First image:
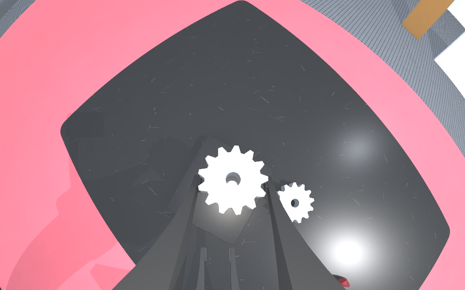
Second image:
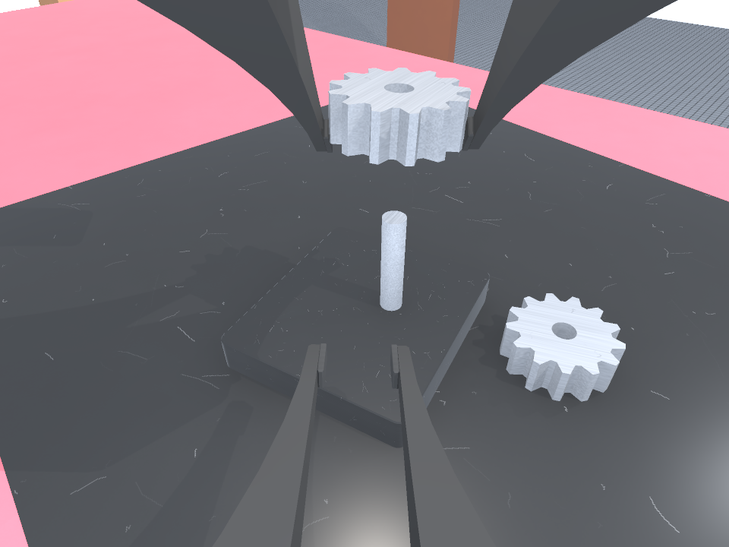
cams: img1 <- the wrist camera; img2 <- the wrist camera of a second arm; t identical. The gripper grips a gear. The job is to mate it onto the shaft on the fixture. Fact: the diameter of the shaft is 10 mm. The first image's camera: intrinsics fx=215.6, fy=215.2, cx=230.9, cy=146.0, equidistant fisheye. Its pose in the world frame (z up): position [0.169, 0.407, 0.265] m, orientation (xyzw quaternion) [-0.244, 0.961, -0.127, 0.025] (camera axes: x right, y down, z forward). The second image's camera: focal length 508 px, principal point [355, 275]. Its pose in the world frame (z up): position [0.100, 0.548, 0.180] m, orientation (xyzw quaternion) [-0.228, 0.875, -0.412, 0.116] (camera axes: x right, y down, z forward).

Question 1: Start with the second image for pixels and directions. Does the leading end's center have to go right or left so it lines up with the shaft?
Right
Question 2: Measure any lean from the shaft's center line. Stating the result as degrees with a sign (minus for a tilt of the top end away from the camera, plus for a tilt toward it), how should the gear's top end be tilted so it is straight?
+2°
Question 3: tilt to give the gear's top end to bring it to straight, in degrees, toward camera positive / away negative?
+2°
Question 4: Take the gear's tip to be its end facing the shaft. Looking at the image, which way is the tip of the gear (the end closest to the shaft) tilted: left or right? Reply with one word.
left
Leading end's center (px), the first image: [231, 182]
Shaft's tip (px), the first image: [232, 186]
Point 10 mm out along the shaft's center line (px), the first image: [232, 185]
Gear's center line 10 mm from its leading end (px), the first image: [232, 180]
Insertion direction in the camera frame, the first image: [-0.01, 0.26, 0.97]
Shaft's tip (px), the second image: [394, 217]
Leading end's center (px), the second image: [395, 136]
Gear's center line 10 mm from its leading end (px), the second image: [397, 108]
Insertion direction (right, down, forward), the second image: [0.01, 0.77, 0.63]
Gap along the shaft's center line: 34.0 mm
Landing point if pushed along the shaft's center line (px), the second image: [392, 217]
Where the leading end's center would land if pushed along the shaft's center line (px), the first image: [231, 185]
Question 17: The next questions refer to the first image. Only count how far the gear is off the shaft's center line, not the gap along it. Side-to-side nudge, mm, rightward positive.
0.6 mm
